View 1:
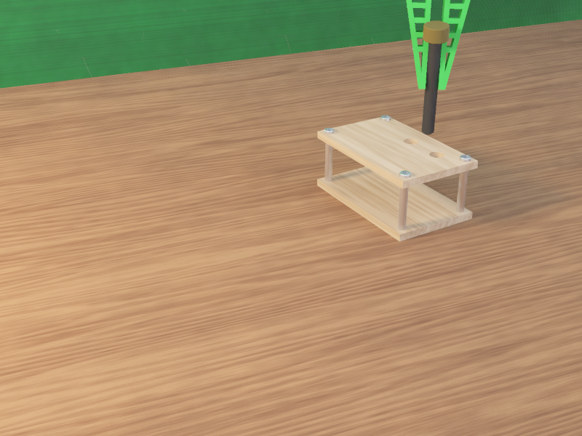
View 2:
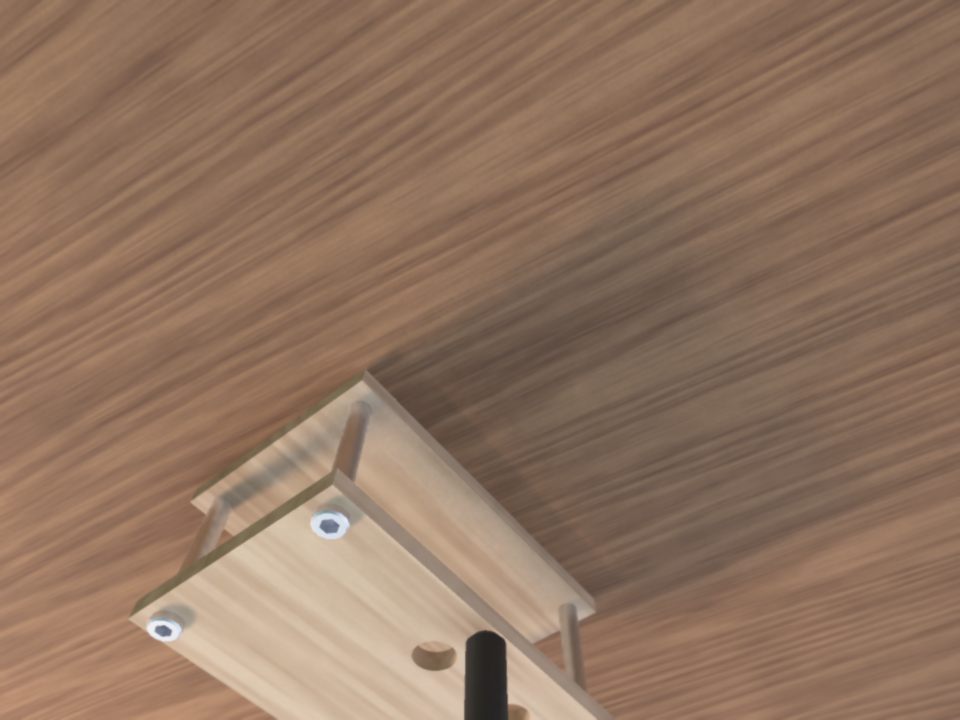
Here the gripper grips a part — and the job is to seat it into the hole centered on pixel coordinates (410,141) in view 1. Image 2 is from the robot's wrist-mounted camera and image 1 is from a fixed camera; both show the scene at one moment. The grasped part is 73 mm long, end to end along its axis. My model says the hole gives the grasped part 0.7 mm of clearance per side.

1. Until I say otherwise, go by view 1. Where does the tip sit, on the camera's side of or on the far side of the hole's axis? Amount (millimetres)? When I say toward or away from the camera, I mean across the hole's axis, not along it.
9.6 mm to the far side

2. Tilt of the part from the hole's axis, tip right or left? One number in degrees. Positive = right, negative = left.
0

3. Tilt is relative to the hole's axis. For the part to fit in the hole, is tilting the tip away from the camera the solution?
No
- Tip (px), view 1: [427, 132]
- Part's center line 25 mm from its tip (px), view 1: [430, 97]
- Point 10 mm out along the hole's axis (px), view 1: [411, 126]
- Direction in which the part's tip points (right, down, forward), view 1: [0.02, 0.82, 0.57]
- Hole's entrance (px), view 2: [434, 656]
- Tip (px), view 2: [485, 637]
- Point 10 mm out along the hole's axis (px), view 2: [431, 700]
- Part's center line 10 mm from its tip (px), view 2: [486, 687]
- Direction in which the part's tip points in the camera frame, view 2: [0.01, -0.61, 0.80]
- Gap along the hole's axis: 2.7 mm
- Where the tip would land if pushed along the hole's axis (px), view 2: [485, 626]
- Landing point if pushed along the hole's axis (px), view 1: [427, 136]
